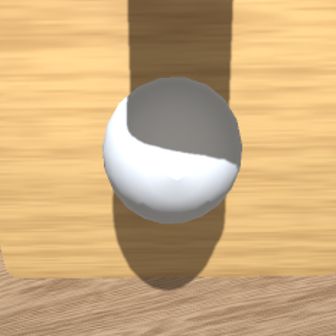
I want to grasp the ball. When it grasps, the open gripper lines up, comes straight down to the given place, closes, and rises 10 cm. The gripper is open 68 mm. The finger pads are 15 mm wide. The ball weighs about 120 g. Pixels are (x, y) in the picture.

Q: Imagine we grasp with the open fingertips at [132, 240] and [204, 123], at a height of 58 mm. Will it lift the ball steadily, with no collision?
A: No
